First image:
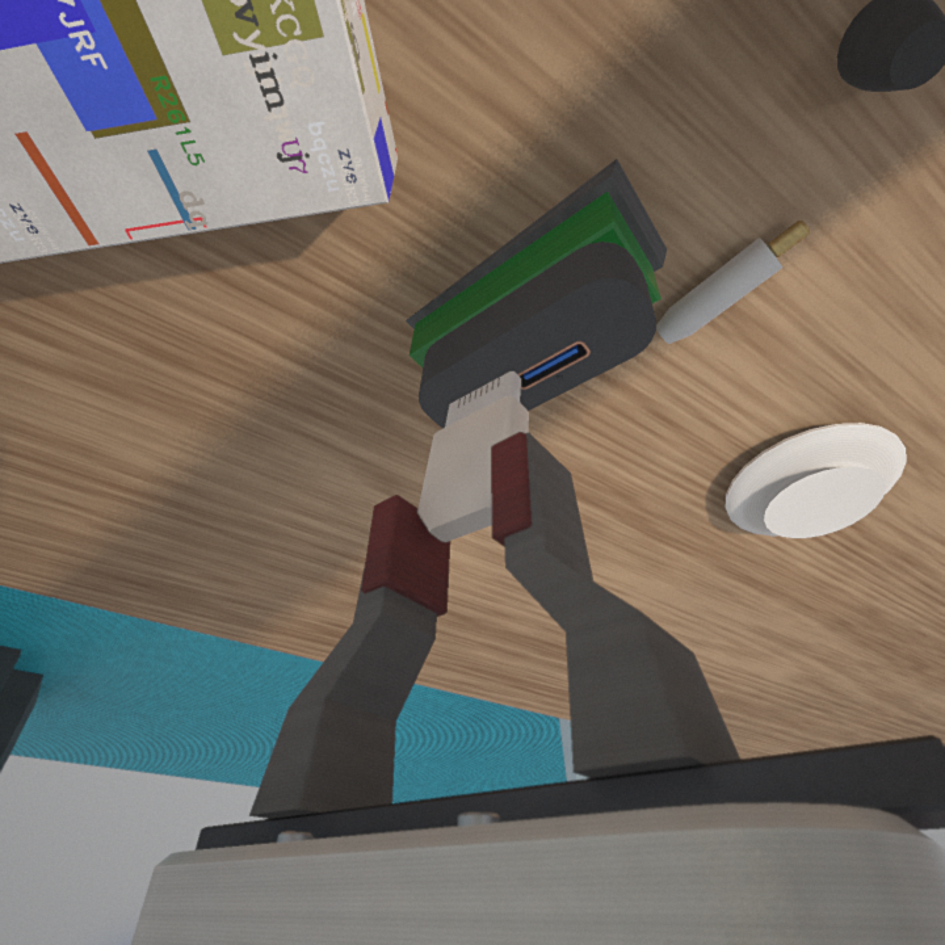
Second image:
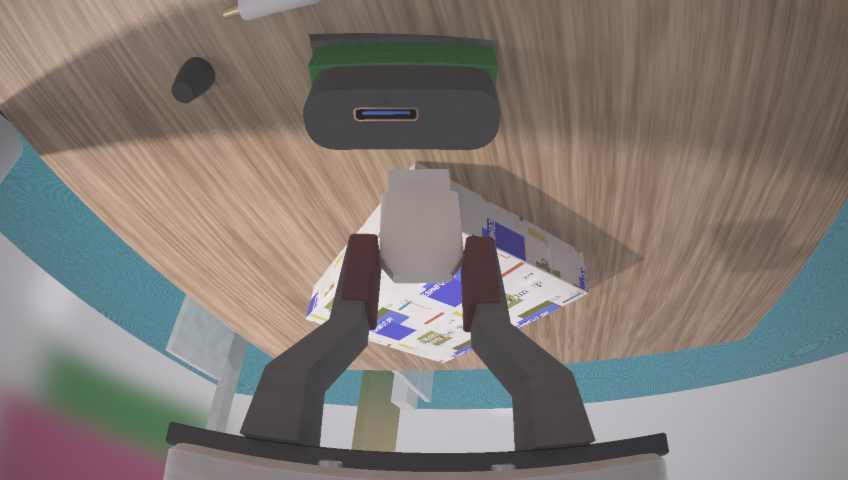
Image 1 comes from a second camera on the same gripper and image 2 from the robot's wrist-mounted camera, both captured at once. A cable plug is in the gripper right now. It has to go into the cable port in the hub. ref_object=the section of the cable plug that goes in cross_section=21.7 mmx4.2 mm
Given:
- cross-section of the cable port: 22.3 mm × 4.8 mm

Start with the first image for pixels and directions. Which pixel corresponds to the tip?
[484, 392]
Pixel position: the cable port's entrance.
[550, 366]
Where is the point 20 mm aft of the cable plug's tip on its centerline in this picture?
[476, 447]
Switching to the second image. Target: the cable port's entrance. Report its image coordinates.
[385, 114]
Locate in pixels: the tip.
[418, 172]
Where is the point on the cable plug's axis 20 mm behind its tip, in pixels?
[420, 217]
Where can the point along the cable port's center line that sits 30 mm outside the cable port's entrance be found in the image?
[379, 169]
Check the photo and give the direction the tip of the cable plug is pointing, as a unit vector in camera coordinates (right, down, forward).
[-0.03, -0.83, 0.56]
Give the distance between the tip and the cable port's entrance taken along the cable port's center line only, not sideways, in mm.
16.1
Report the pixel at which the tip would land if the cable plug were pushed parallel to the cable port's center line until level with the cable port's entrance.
[418, 144]
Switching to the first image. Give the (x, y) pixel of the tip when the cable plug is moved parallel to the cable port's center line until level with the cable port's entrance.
[486, 354]
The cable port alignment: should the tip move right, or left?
Right
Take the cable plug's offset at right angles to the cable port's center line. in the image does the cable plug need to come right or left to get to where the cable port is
right
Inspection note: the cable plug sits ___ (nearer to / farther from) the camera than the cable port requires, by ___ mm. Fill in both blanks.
Nearer to, 4.9 mm
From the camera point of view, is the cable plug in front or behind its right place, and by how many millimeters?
In front, 4.9 mm
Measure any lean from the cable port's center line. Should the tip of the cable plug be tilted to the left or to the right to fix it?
The tip should be tilted to the left.
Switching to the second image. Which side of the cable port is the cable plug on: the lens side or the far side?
the far side
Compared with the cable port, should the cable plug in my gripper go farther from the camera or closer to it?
It should go closer to the camera.
